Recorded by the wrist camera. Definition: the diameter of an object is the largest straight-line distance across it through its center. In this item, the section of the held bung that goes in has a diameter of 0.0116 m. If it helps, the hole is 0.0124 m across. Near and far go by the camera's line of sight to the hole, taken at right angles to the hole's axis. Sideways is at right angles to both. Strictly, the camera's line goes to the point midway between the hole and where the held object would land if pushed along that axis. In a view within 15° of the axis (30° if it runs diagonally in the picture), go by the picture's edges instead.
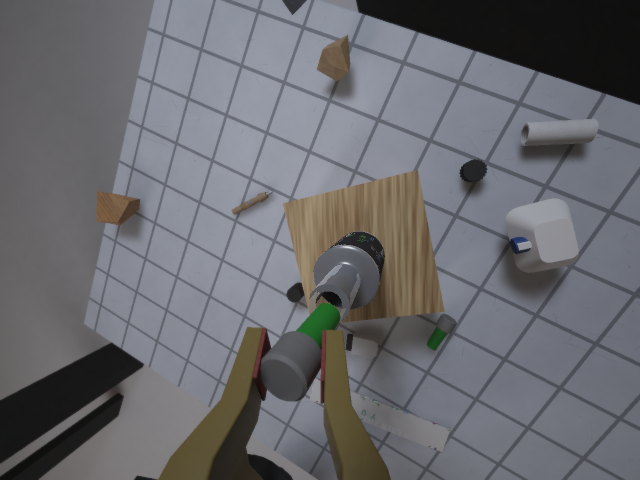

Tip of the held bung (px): [328, 314]
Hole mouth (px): [328, 304]
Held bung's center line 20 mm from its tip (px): [306, 344]
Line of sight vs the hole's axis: 26°
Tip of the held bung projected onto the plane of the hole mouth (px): [334, 303]
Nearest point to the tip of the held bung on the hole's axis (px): [321, 316]
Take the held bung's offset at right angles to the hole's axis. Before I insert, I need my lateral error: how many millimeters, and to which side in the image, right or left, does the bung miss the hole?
2.0 mm, right
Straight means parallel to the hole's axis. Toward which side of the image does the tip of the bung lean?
Right
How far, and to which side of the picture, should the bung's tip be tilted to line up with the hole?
3° to the left
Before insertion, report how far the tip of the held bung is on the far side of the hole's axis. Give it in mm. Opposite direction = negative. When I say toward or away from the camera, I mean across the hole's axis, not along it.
-2.1
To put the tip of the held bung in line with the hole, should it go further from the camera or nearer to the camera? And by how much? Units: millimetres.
2.1 mm further
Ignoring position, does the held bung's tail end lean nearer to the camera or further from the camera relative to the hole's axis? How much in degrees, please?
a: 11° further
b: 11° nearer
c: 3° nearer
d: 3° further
a
